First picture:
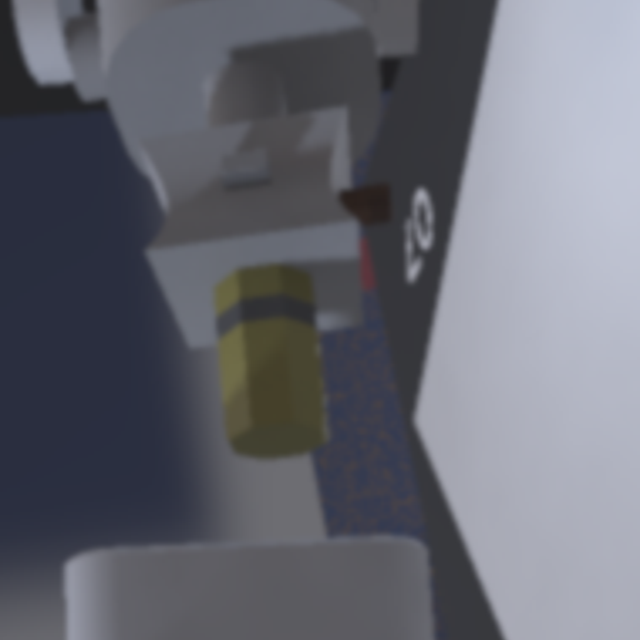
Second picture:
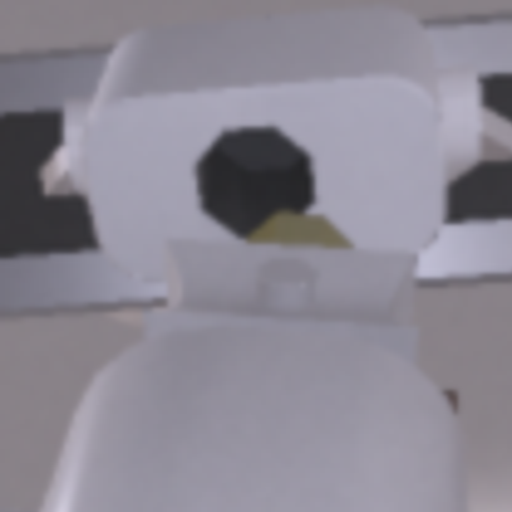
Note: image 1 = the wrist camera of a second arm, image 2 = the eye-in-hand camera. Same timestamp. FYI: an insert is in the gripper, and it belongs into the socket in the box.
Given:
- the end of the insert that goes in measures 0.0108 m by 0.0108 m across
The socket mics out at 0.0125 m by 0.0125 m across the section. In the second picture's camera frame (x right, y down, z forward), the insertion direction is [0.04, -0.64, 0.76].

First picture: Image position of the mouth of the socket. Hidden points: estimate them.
(240, 567)
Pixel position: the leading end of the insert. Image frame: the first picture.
(278, 442)
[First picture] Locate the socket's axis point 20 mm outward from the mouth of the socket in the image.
(232, 393)
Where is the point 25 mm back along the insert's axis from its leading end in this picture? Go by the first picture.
(258, 227)
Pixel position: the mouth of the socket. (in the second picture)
(255, 183)
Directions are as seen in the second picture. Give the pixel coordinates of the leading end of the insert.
(299, 261)
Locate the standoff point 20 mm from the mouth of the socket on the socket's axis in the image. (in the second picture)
(244, 274)
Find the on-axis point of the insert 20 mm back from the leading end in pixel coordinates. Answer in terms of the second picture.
(285, 369)
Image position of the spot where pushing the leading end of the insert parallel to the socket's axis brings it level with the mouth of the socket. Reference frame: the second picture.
(303, 203)
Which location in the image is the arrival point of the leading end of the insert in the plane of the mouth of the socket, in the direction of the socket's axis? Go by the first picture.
(284, 559)
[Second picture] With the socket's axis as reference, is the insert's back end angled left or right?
Left
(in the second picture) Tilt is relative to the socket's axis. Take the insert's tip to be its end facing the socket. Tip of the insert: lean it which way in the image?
Left
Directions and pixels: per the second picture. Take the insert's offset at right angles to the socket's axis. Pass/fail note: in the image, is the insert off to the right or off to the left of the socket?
Off to the right
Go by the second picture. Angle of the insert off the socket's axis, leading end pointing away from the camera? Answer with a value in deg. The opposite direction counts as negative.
0
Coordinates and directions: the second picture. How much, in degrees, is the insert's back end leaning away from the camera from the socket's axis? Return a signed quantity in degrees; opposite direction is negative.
0
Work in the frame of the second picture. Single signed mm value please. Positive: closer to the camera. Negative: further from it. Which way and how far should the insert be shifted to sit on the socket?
1.7
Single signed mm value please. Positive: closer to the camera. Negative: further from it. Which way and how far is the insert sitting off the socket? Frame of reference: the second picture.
-1.7
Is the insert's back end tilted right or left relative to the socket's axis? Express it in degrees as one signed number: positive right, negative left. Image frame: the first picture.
-2
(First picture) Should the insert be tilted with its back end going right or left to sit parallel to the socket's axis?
Right
